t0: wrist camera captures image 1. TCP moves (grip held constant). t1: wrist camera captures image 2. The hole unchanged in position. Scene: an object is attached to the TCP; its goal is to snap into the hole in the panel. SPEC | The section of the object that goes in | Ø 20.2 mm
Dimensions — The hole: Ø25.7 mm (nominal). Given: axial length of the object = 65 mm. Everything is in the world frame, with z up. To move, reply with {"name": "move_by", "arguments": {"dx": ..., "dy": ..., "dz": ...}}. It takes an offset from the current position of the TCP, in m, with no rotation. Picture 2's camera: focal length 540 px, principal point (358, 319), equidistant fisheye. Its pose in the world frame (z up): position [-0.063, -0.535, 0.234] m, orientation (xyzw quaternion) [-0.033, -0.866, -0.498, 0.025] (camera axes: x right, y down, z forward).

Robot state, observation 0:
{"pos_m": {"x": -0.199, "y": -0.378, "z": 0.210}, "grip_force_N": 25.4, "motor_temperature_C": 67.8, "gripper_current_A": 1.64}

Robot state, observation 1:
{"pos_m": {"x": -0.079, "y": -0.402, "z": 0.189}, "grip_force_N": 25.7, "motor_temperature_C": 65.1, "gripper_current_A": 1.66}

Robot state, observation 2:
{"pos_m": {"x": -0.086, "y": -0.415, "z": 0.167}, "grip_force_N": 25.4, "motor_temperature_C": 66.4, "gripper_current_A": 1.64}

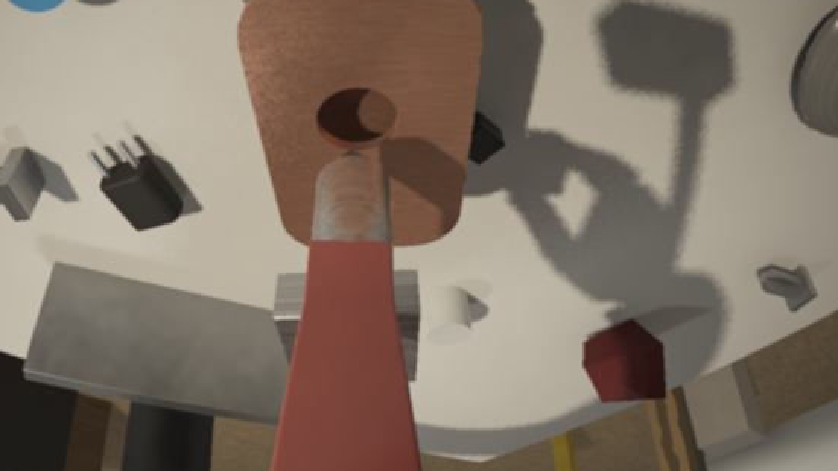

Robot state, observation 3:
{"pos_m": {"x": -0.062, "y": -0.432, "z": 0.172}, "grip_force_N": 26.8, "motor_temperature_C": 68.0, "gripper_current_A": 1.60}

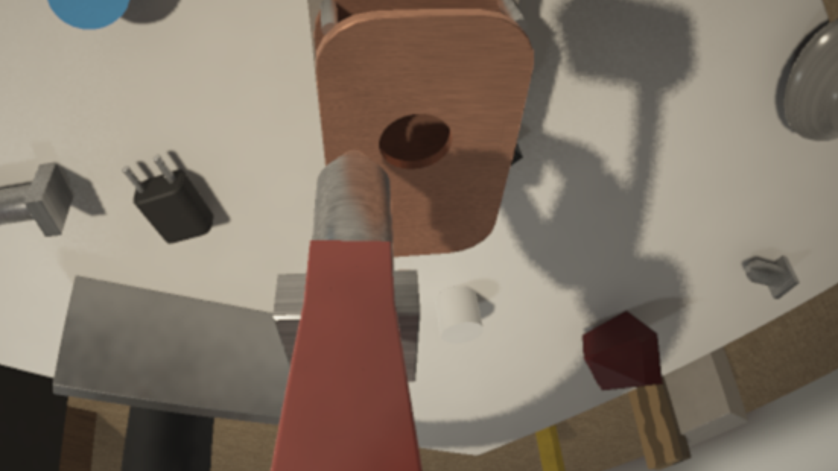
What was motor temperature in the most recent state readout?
68.0 C
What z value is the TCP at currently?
0.172
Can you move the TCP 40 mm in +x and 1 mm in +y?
{"name": "move_by", "arguments": {"dx": 0.040, "dy": 0.001, "dz": 0.000}}
